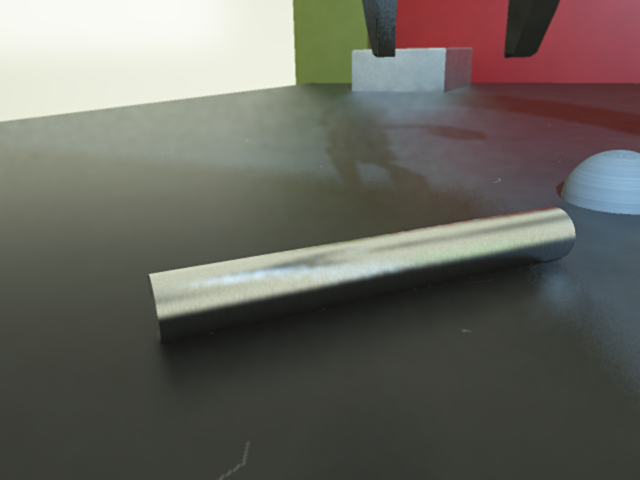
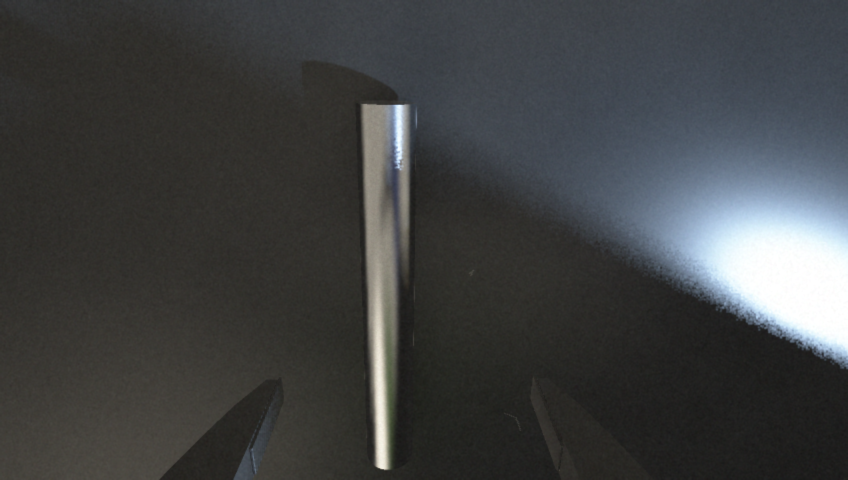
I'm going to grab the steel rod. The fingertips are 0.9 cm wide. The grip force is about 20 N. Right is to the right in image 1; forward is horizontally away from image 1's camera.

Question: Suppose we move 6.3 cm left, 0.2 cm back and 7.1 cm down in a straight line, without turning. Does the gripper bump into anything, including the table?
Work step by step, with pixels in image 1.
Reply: Path of the gripper's tip: (439, 57) to (281, 239)
Height above the table: 9.9 cm to 2.8 cm
Nothing is in the way.
Answer: No.
